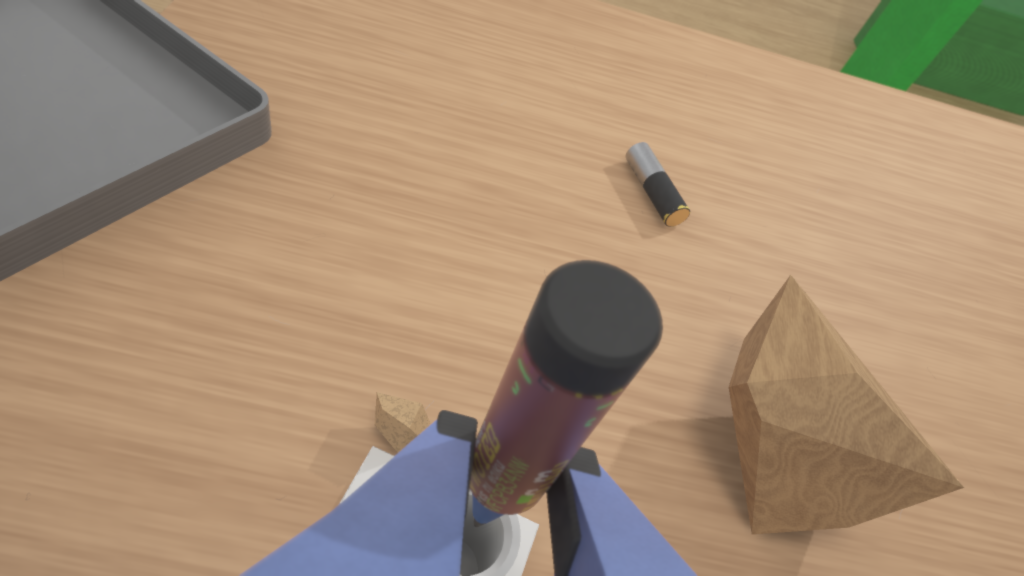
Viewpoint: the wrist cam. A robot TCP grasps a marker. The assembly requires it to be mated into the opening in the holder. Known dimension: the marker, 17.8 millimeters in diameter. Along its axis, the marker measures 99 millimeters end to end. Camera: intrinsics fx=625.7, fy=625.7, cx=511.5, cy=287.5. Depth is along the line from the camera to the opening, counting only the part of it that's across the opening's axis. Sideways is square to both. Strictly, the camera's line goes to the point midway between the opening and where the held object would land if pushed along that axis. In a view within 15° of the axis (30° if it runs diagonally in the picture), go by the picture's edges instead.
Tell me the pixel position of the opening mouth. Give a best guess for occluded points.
(466, 531)
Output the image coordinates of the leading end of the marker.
(476, 523)
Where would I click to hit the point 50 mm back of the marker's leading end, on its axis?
(521, 447)
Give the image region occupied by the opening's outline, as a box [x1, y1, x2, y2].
[426, 491, 505, 574]
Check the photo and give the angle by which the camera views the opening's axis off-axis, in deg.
18°
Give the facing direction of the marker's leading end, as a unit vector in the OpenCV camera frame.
[-0.22, 0.59, 0.78]
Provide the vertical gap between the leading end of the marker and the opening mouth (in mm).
7 mm
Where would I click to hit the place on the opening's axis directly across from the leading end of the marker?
(471, 523)
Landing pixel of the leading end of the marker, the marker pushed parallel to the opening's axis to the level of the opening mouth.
(472, 531)
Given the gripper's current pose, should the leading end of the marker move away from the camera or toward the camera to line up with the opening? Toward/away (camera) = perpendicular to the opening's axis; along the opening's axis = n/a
toward
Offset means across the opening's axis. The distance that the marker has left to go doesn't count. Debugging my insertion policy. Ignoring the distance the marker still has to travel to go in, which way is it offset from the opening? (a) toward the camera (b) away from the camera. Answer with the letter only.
b
